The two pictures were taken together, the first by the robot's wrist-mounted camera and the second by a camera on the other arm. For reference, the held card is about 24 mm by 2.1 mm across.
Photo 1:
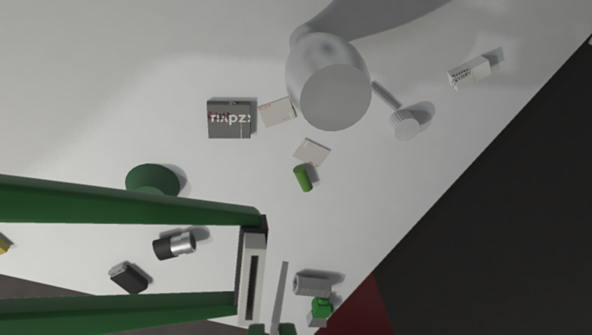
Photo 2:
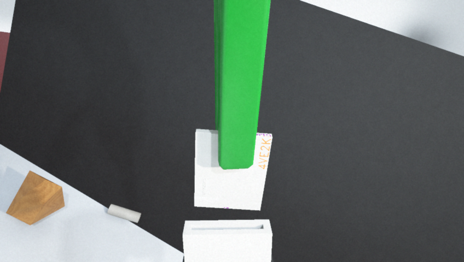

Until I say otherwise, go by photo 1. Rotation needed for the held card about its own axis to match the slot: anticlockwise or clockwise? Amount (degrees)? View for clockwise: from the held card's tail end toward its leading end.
Anticlockwise, 1°
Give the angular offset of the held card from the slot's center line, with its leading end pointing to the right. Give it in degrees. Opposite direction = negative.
12
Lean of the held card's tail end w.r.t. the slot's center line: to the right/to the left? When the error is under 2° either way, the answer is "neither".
Left
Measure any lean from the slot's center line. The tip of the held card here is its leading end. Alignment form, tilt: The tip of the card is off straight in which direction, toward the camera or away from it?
The tip is off straight by 2° toward the camera.
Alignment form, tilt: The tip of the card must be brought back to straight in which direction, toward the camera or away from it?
The tip must be brought back 2° away from the camera.
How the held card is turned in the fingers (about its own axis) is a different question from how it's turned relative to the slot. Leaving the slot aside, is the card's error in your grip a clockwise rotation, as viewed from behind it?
Yes
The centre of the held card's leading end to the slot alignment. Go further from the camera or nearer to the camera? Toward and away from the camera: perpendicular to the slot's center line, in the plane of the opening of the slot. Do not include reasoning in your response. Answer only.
Nearer
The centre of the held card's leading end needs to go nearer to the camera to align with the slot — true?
Yes
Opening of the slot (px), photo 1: (251, 288)
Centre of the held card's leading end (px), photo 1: (281, 291)
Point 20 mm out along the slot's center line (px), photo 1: (253, 323)
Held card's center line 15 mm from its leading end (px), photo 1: (276, 319)
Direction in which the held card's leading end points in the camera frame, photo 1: [0.08, -0.27, 0.96]
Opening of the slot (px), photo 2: (227, 227)
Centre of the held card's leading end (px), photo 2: (227, 206)
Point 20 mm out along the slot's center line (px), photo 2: (226, 174)
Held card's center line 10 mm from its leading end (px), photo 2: (229, 185)
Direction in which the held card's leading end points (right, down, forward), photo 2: [-0.06, 0.86, 0.51]
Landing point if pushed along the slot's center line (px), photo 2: (227, 209)
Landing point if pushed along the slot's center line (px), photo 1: (280, 289)
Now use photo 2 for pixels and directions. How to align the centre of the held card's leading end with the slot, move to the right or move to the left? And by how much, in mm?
Left, 0.1 mm
